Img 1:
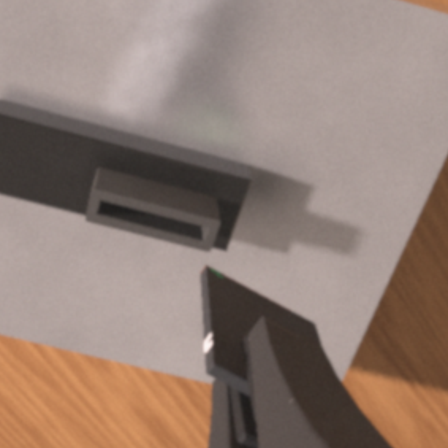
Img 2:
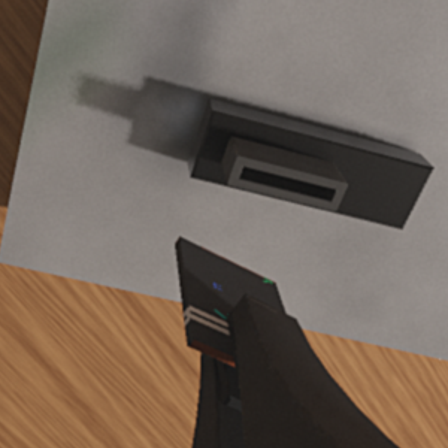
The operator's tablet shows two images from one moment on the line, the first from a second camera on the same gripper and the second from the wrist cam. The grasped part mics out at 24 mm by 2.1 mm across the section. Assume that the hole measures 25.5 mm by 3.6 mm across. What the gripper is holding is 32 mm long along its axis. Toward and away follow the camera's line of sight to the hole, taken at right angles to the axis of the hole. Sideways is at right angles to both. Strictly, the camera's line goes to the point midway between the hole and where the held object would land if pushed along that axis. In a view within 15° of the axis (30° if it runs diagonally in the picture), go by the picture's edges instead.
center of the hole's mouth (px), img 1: [152, 221]
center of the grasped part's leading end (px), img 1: [258, 298]
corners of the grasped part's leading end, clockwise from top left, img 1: [205, 264], [314, 322], [308, 330], [200, 272]
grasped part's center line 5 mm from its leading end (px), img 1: [260, 311]
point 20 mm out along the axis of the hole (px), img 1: [151, 262]
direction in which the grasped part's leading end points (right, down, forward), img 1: [0.03, -0.39, 0.92]
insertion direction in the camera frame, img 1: [0.01, -0.42, 0.91]
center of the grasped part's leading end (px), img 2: [226, 262]
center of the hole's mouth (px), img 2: [287, 184]
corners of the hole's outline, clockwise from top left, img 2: [243, 166], [336, 189], [331, 201], [238, 178]
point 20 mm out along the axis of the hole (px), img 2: [305, 221]
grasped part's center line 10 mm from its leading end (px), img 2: [232, 291]
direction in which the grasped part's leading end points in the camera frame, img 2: [-0.03, -0.48, 0.88]
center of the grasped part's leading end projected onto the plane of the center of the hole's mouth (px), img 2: [209, 189]
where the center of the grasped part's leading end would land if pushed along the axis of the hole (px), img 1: [240, 216]

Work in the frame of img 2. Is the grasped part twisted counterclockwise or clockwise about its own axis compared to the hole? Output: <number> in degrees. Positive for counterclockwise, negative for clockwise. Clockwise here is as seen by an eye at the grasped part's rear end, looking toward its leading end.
-15

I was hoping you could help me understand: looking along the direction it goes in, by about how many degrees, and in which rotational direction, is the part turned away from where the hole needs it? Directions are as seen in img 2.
15° clockwise
